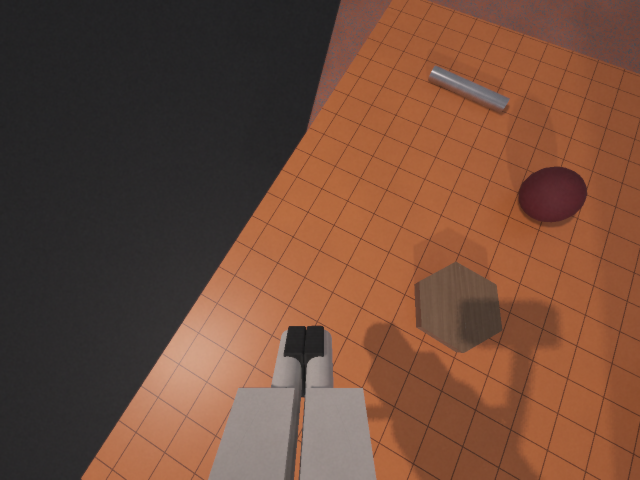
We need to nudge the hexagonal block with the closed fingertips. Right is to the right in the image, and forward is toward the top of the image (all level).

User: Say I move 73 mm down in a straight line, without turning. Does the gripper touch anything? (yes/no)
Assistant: no
